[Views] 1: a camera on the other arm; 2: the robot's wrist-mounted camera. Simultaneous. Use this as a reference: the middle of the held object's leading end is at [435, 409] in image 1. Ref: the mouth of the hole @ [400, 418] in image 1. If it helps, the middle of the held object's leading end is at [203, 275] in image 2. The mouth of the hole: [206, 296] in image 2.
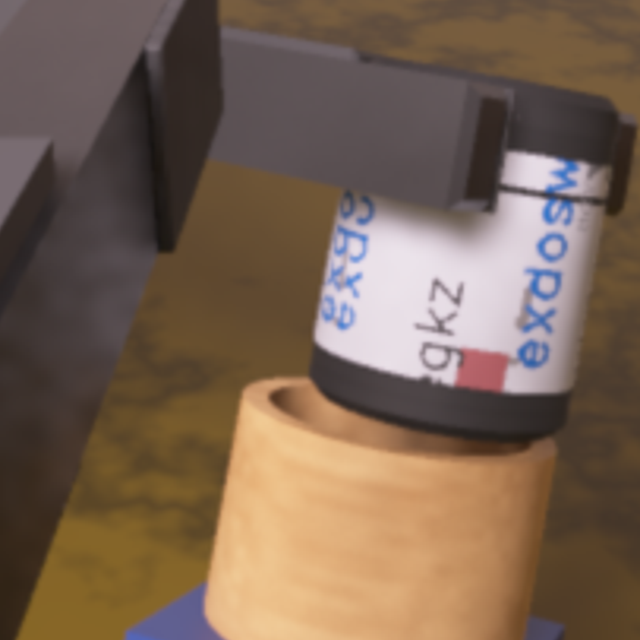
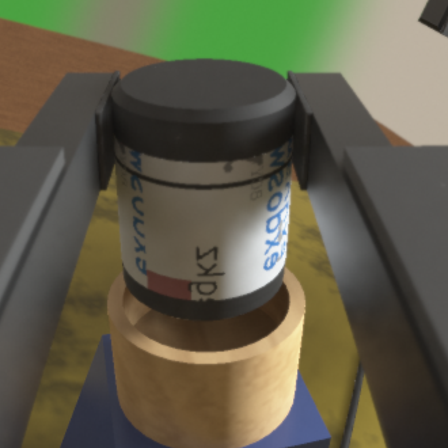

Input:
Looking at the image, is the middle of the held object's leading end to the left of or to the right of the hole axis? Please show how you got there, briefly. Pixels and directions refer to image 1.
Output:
Leading end at [435, 409], hole at [400, 418]
Gap along the axis ≈ 2.5 mm
Pushed straight in, it lands at [432, 426]
Its miss has a component of 33.1 px right
Scale that way ≈ 6.63 px/mm
Offset = 33.1 / 6.63 = 5.0 mm
=> right
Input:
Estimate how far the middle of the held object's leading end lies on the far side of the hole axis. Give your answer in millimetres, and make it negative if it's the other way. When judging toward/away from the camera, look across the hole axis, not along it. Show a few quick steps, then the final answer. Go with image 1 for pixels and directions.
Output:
Image 1: leading end at [435, 409], hole at [400, 418]
Image 2: leading end at [203, 275], hole at [206, 296]
Let g be the gap along the axis, d the offset away from image 1's camera, and s the offset to the right in image 1
s ≈ 5.0 mm
In image 1 it looks 2.1 mm out along the axis: 0.98 g + 0.2 d = 2.1
In image 2 it looks -0.7 mm across the axis (right is positive): -0.9 d - 0.44 s = -0.7
Solving: g = 2.5 mm, d = -1.7 mm
=> -1.7
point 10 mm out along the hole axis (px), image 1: [411, 352]
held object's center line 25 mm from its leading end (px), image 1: [464, 244]
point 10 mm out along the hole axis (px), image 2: [206, 262]
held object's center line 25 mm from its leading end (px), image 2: [203, 187]
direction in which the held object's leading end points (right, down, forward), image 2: [0.00, 0.95, 0.32]
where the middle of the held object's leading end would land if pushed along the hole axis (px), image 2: [203, 283]
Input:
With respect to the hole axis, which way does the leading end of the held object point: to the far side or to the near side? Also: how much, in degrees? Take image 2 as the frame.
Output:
0°
